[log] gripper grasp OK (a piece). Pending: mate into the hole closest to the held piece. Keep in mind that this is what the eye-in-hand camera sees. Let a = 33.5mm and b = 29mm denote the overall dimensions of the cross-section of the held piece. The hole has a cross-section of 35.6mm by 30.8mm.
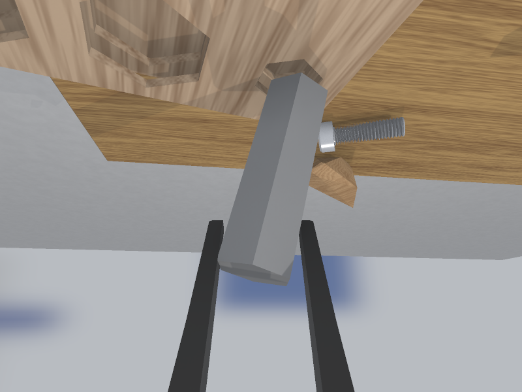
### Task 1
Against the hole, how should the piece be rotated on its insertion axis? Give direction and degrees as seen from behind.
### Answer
Clockwise 20°

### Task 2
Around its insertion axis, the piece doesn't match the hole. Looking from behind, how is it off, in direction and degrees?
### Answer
Counter-clockwise by 20°

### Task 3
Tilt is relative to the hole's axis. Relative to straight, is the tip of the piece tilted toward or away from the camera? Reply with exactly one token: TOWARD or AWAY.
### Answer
AWAY

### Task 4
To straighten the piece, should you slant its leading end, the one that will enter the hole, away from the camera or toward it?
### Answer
toward

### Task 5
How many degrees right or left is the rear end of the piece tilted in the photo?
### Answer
13° left.

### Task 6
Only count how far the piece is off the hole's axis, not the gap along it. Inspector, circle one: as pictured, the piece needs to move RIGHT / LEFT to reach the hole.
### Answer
Left

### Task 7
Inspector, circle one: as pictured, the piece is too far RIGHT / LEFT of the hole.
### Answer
Right
